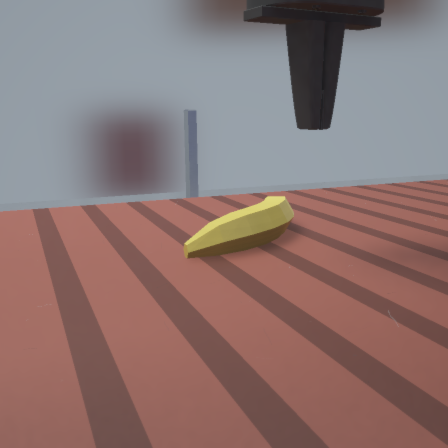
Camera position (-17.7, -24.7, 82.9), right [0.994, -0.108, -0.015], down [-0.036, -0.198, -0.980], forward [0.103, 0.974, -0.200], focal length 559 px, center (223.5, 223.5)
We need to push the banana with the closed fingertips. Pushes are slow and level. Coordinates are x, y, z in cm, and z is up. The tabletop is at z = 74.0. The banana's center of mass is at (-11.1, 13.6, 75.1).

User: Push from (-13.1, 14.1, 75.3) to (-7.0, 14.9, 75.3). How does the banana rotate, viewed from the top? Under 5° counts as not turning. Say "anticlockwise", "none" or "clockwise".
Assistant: clockwise
